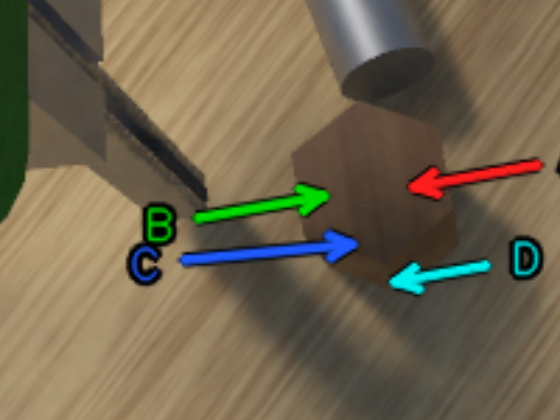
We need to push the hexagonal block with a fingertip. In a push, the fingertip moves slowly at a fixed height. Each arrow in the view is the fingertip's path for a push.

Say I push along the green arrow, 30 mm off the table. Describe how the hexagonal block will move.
It slides along with almost no turn.
